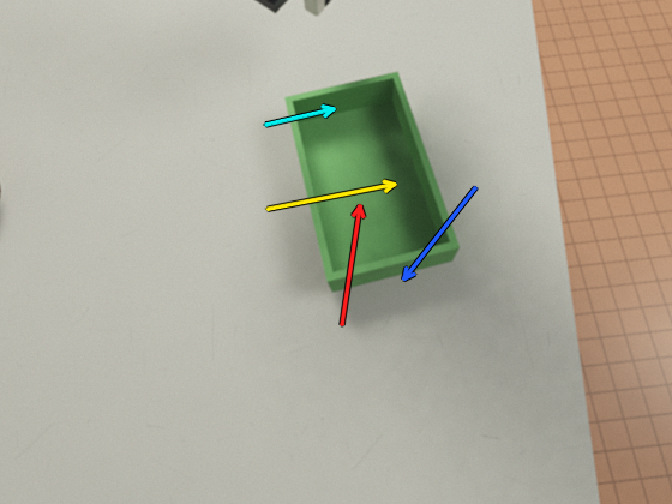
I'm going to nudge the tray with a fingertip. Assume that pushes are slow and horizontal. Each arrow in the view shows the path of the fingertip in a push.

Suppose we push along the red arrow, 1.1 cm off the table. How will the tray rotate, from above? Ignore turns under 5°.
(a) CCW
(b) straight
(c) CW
b
